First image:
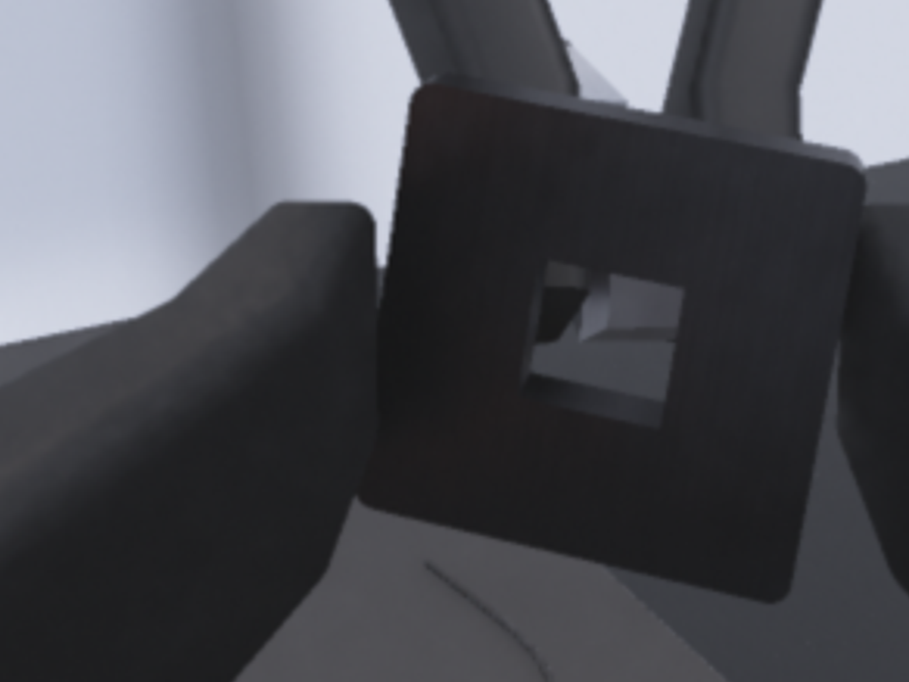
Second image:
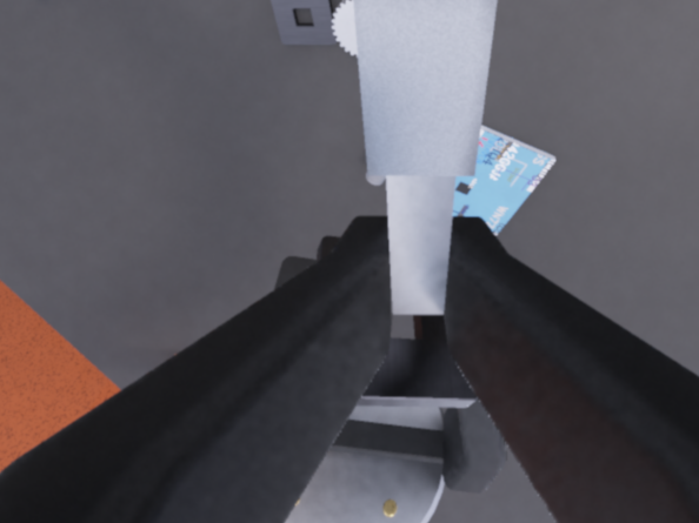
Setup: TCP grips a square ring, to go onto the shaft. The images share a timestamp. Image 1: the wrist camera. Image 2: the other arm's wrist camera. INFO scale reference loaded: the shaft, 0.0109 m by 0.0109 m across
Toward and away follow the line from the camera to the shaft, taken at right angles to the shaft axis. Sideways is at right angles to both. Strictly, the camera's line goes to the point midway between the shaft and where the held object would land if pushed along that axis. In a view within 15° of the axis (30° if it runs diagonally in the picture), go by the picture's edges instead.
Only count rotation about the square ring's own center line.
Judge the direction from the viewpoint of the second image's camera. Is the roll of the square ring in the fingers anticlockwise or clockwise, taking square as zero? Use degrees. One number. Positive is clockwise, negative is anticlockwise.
-8.5
